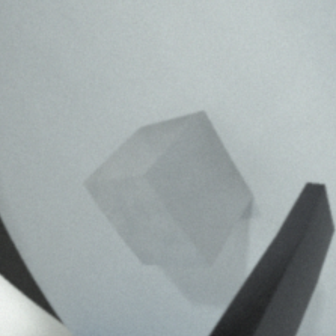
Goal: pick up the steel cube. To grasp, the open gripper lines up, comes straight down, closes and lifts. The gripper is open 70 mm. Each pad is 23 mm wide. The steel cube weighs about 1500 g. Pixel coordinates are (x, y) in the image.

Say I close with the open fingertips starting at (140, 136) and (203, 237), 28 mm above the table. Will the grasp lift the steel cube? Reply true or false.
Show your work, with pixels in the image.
Way in: clear.
The fingers overlap it by 30 mm from their tips.
Width at the pads: 58 mm
Once gripped, the pads press on it head-on.
Weight: about 1500 g
Center of mass: (169, 191), 1 mm horizontally from the middle of where it's gripped
The pads can hold that.
Answer: true
